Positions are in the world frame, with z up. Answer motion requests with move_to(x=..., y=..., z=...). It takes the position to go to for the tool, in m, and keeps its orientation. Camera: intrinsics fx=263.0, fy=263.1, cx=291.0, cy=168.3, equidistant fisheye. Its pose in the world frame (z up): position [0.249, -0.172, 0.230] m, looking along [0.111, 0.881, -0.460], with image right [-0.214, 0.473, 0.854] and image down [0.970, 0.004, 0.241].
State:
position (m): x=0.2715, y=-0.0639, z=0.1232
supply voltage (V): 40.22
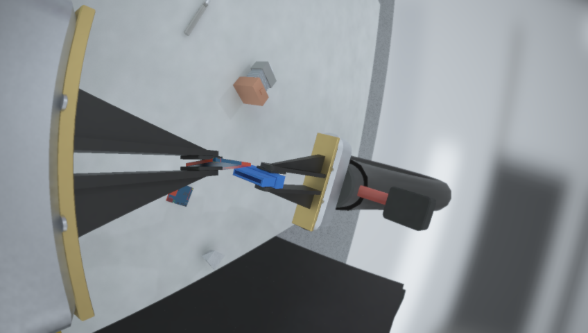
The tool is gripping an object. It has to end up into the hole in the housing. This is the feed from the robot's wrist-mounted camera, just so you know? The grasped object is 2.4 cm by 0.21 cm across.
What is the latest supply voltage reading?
40.22 V
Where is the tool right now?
x=0.2715, y=-0.0639, z=0.1232
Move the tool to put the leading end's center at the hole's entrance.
move_to(x=0.2778, y=-0.0517, z=0.1246)
